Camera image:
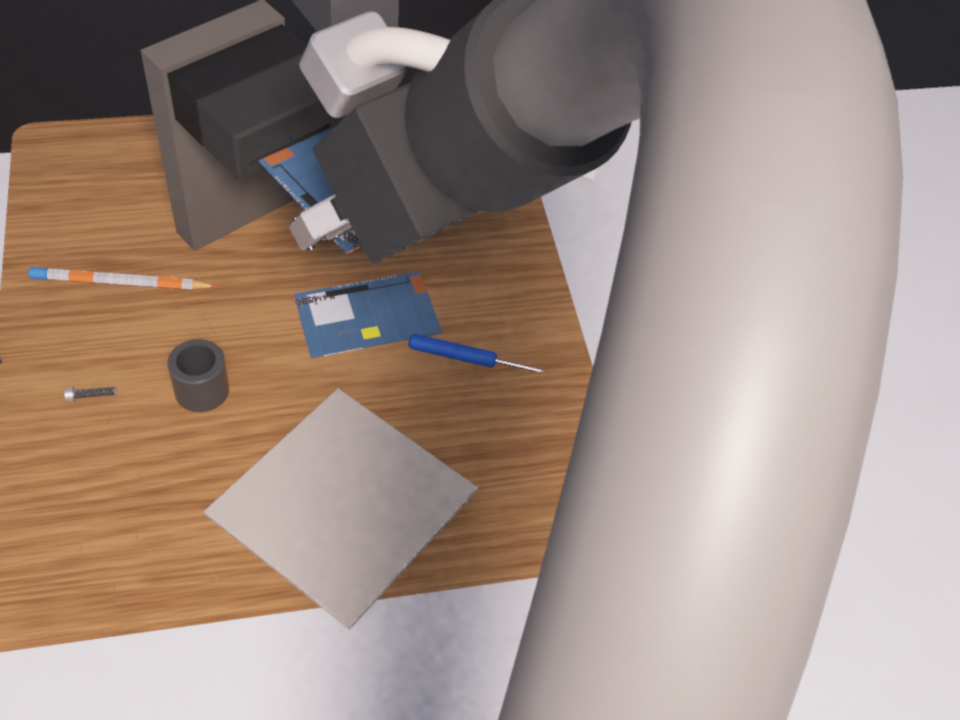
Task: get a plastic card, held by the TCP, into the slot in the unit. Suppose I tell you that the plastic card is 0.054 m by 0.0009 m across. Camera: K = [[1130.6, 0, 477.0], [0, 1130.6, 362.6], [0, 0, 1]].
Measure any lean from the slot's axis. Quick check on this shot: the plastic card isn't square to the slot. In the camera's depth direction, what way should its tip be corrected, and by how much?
Toward the camera, 3°
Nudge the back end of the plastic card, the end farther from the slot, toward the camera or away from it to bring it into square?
Away from it
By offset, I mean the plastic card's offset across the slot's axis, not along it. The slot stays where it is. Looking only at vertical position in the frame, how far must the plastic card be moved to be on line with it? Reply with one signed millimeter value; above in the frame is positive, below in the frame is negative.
-4.1 mm
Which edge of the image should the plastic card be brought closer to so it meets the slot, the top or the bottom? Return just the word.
bottom
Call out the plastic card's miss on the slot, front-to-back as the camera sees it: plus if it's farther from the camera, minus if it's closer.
-6.3 mm
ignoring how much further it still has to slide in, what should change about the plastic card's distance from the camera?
make it farther
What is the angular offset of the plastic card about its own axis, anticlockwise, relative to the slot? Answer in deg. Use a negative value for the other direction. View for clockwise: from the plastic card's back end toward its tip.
-1
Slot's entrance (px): (290, 144)
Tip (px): (299, 142)
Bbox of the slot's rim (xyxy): [249, 122, 330, 166]
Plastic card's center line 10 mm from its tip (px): (309, 152)
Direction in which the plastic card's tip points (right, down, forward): [-0.62, -0.64, 0.45]
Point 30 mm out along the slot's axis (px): (322, 173)
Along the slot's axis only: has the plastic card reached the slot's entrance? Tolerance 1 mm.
No
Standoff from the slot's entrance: 9.1 mm
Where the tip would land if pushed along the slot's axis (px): (290, 133)
